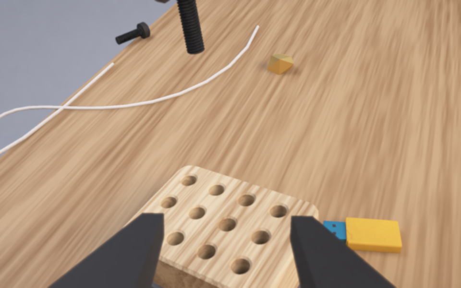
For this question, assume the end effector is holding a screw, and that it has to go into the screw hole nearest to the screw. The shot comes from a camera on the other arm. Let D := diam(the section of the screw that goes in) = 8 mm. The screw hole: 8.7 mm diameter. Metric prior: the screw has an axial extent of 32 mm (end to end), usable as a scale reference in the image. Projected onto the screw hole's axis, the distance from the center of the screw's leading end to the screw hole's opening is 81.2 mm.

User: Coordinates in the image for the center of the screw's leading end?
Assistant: (195, 50)
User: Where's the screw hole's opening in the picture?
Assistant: (216, 188)
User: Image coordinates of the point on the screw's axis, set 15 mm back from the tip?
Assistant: (189, 17)
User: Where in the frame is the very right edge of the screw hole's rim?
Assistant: (224, 187)
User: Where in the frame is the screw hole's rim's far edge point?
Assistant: (215, 183)
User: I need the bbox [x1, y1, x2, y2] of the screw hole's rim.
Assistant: [208, 183, 224, 194]
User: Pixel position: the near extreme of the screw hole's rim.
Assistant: (217, 194)
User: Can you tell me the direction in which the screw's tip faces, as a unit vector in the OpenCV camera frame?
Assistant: [0.14, 0.81, 0.57]
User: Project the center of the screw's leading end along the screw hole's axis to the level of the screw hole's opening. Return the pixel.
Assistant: (221, 188)
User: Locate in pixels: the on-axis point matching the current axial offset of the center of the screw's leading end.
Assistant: (188, 51)
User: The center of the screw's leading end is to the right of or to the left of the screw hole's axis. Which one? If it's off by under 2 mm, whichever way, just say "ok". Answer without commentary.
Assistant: right
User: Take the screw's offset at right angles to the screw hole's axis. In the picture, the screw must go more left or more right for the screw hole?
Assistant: More left
